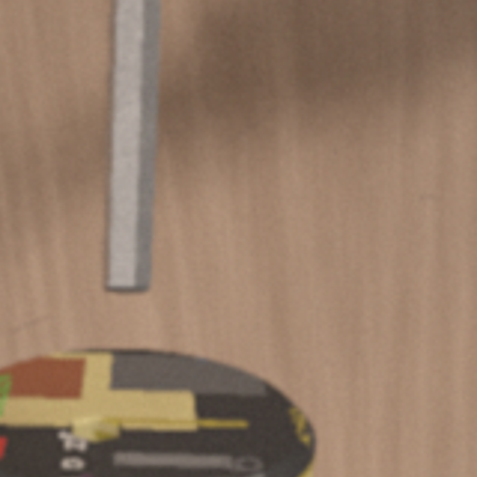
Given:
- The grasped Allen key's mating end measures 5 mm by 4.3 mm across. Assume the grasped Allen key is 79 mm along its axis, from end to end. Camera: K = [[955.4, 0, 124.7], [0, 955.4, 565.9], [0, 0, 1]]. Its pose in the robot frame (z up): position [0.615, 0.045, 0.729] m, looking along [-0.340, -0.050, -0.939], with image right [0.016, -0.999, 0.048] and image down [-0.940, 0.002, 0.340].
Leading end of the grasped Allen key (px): [126, 291]
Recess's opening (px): [95, 428]
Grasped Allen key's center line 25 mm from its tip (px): [134, 18]
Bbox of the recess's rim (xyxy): [73, 417, 118, 438]
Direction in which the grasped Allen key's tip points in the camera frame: [-0.03, 0.98, 0.18]
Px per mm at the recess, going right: 9.3
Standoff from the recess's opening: 14.9 mm
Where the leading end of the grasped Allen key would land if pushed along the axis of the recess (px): [122, 428]
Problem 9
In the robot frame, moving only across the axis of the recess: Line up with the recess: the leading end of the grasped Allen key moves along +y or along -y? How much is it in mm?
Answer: +y, 2.9 mm
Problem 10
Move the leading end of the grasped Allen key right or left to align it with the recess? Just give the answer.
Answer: Left
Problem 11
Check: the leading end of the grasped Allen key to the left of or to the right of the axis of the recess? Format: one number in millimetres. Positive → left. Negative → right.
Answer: -2.9
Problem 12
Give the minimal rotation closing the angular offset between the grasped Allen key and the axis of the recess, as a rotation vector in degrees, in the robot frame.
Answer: [0, -24, 1]
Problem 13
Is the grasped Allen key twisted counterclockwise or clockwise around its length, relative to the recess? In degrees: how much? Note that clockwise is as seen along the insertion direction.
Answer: Unclear from this view: probably between 7.0° counterclockwise and 35.0° counterclockwise. I'd look again from closer, or from another side.
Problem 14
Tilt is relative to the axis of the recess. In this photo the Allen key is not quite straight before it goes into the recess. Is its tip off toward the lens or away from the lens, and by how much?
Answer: Toward the lens, 23.5°
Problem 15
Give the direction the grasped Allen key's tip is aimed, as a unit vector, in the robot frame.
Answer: [-0.99, 0.02, 0.17]
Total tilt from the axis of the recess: 23.5°
